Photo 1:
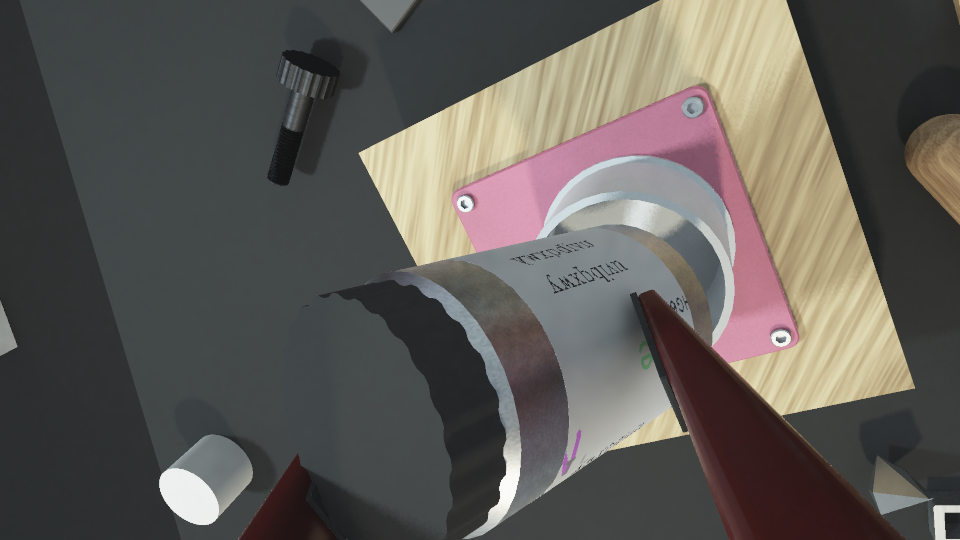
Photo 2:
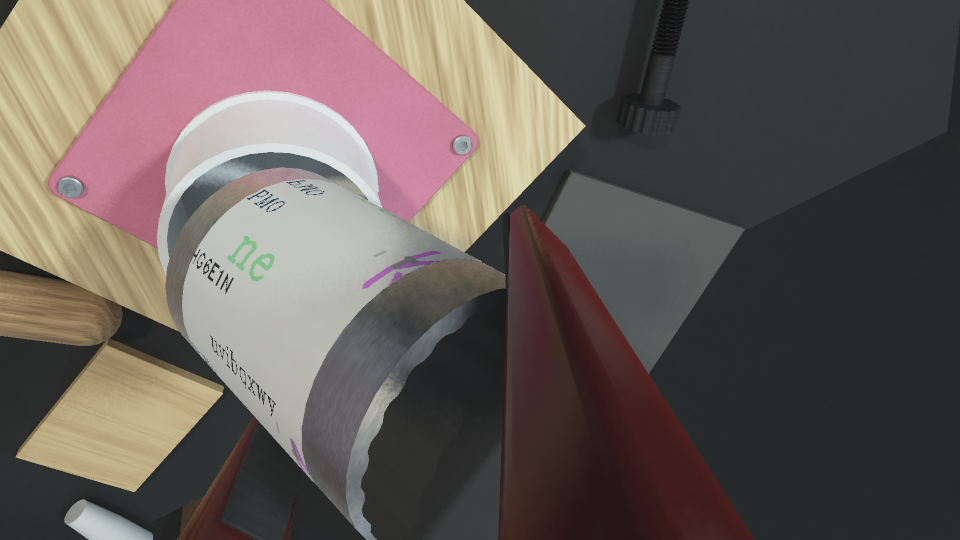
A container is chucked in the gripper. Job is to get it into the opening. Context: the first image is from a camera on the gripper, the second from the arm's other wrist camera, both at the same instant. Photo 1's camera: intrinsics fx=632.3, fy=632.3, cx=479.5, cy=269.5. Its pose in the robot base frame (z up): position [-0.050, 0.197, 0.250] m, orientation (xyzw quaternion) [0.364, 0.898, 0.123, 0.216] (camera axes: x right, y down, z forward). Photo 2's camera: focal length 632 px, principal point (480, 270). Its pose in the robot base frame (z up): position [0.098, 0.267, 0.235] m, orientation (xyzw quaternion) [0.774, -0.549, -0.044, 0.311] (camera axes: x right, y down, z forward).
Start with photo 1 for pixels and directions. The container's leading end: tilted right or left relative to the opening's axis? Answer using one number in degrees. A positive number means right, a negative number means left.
27

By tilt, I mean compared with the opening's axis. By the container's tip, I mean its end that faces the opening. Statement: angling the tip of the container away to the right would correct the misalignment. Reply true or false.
false

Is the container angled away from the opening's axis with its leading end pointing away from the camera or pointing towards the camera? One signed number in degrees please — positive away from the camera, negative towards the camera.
4

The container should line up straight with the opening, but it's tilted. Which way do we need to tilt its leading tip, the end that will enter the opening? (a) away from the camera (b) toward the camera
b

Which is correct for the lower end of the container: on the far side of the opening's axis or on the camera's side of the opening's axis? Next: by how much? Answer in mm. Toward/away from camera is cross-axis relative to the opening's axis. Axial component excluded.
2.4 mm to the far side

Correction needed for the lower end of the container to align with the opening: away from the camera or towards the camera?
towards

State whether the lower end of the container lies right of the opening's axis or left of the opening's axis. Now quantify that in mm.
1.3 mm right

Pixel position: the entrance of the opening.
(624, 290)

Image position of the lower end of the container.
(623, 318)

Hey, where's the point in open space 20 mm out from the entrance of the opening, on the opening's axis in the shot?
(616, 322)

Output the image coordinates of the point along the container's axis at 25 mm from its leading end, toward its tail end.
(567, 341)

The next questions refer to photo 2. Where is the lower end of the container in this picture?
(271, 266)

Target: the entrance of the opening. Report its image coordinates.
(279, 247)

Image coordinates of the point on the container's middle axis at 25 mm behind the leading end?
(325, 308)

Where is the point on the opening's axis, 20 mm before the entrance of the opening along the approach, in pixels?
(280, 289)

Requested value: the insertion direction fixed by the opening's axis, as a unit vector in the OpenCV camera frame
[-0.27, -0.53, 0.80]

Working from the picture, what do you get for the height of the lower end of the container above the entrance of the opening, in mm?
12.3

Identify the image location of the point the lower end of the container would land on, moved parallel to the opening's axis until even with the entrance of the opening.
(270, 241)

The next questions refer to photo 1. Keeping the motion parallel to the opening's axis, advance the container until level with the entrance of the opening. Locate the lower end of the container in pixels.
(627, 299)
